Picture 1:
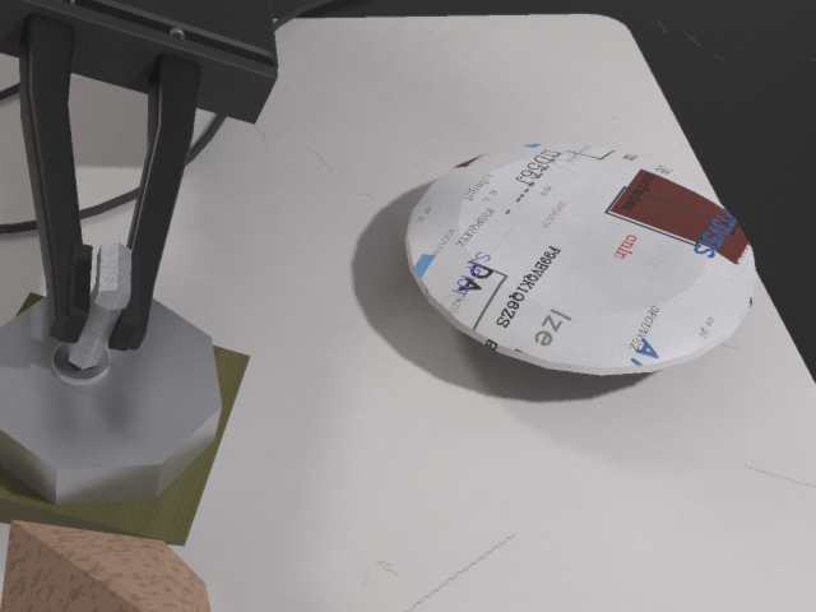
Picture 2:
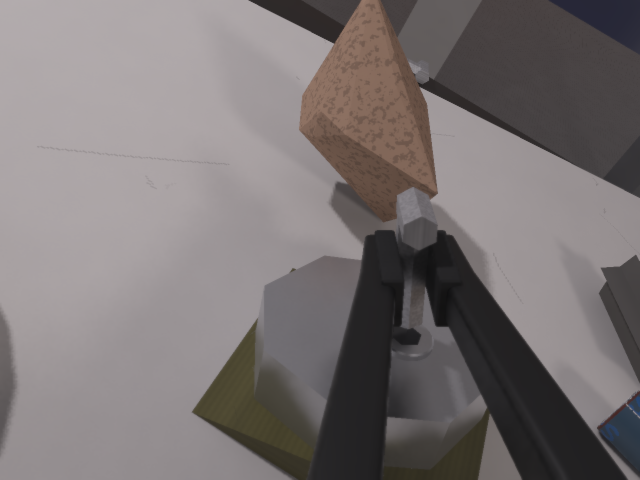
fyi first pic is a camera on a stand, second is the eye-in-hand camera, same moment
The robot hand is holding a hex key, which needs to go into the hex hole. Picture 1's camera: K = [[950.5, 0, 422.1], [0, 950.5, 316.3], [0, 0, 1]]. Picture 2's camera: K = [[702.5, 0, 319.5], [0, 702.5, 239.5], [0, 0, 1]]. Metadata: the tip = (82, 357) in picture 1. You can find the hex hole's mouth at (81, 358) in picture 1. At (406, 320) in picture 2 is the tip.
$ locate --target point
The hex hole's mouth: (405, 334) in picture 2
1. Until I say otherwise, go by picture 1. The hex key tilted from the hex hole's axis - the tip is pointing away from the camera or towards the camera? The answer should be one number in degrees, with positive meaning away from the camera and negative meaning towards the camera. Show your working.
Tip at (82, 357)
30 mm back along its center line: (111, 288)
If it were straight, that would be at (87, 278)
The difference has a component of 6.6 px towards the camera
At about 2.98 px/mm, that's 6.6 / 2.98 = 2.2 mm
Its back end leans asin(2.2 / 30) = 4° that way, so its tip points away from the camera
So: 4
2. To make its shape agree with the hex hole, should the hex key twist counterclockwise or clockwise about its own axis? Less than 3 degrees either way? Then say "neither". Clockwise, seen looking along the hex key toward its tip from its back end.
clockwise
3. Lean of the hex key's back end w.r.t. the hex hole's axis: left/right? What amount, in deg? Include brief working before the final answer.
Tip at (82, 357)
30 mm back along its center line: (111, 288)
If it were straight, that would be at (87, 278)
The difference has a component of 24.9 px right
At about 4.34 px/mm, that's 24.9 / 4.34 = 5.7 mm
Its back end leans asin(5.7 / 30) = 11° that way, so its tip points left
So: right, 11 degrees
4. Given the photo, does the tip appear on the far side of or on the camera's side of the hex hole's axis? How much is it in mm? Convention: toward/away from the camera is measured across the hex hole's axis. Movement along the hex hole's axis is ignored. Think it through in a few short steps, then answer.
Picture 1: tip at (82, 357), hex hole at (81, 358)
Picture 2: tip at (406, 320), hex hole at (405, 334)
Let g be the gap along the axis, d the offset away from picture 1's camera, and s the offset to the right in picture 1
s ≈ 0.3 mm
In picture 1 it looks 0.4 mm out along the axis: 0.63 g + 0.77 d = 0.4
In picture 2 it looks 3.3 mm out along the axis: 0.79 g - 0.59 d - 0.18 s = 3.3
Solving: g = 2.9 mm, d = -1.8 mm
So: camera's side, 1.8 mm
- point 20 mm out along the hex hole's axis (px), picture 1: (84, 308)
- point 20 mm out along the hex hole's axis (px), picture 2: (426, 271)
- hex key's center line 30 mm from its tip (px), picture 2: (414, 215)
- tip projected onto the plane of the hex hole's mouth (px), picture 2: (403, 329)
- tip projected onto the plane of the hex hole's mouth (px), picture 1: (82, 364)
